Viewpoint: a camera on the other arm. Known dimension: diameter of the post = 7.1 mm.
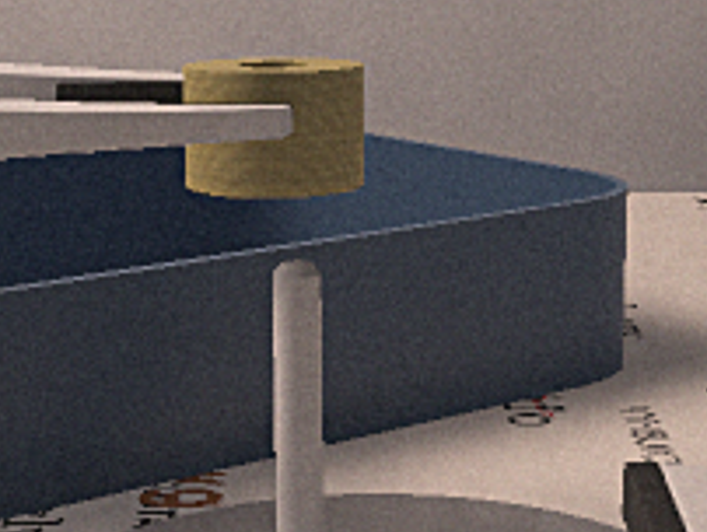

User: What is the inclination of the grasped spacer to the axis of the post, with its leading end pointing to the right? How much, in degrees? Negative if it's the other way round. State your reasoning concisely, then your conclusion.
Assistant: Leading end at (275, 185)
10 mm back along its center line: (273, 116)
If it were straight, that would be at (273, 116)
The difference has a component of 0.1 px to the right
At about 6.99 px/mm, that's 0.1 / 6.99 = 0.0 mm
Its upper end leans asin(0.0 / 10) = 0° that way
Final answer: 0

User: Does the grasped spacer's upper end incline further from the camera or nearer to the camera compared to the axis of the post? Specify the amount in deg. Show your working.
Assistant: If it were straight, the grasped spacer would be seen about 81° from end-on
It's seen about 82° from end-on
Its upper end leans 82 - 81 = 1° further from the camera, so its leading end points nearer to the camera
Final answer: further, 1 degree

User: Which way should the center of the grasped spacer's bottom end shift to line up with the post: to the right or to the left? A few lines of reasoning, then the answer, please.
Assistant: Leading end at (275, 185), post at (296, 262)
Gap along the axis ≈ 11.3 mm
Pushed straight on, it lands at (276, 262)
Its miss has a component of 19.9 px to the left
Scale that way ≈ 6.86 px/mm
Offset = 19.9 / 6.86 = 2.9 mm
Final answer: right

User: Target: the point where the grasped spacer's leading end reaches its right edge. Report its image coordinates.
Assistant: (363, 184)

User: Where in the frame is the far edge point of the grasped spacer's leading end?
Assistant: (275, 173)

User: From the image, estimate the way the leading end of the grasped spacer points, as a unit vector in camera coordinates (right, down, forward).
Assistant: [0.01, 0.97, 0.22]

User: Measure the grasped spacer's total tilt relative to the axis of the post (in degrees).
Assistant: 1 degree
